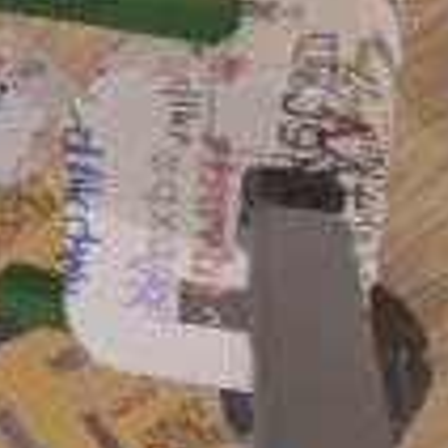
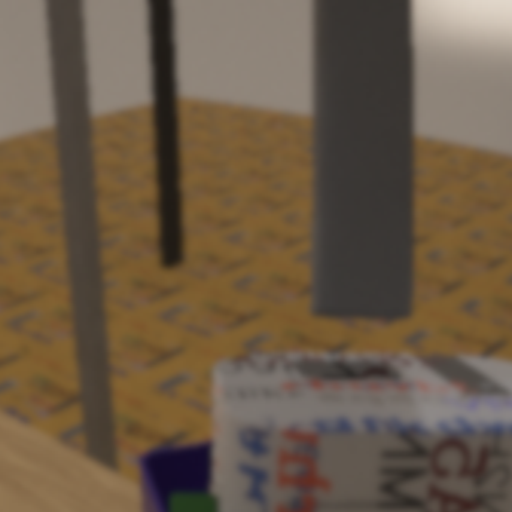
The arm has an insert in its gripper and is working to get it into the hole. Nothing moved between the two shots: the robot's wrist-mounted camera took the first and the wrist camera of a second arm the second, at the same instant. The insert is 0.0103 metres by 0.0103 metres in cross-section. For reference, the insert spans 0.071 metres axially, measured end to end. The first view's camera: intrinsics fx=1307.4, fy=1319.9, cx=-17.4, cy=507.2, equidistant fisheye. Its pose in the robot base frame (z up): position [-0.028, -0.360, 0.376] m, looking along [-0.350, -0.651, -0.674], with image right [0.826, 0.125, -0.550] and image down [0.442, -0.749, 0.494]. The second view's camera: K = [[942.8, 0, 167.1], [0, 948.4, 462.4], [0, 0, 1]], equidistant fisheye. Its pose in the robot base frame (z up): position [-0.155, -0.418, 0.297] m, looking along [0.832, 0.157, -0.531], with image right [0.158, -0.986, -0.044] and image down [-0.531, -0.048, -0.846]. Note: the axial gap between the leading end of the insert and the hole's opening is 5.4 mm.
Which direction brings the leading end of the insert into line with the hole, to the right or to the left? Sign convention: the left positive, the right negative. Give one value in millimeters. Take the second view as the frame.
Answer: 1.2
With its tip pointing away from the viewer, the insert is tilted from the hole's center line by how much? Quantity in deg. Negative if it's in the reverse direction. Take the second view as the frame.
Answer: -10
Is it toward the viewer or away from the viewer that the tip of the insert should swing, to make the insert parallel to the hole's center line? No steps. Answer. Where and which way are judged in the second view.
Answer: away
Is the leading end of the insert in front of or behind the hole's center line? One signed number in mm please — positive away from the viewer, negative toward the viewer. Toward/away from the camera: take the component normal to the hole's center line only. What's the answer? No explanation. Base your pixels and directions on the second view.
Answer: 2.0
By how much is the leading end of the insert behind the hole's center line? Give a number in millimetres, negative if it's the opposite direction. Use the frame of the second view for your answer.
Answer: 2.0
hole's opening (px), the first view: [289, 215]
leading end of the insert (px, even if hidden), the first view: [298, 252]
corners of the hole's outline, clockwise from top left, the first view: [241, 160], [345, 174], [334, 268], [235, 254]
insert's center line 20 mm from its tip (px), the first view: [310, 354]
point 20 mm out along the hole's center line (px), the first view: [265, 301]
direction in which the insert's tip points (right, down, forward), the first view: [0.15, -0.63, 0.76]
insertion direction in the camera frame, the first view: [0.31, -0.59, 0.74]
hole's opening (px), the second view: [347, 369]
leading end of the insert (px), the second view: [360, 318]
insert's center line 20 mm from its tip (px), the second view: [362, 138]
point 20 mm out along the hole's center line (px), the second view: [352, 184]
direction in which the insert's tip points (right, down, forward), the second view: [-0.02, 0.99, 0.13]
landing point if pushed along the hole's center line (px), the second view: [358, 366]
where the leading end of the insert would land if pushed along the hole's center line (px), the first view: [303, 230]
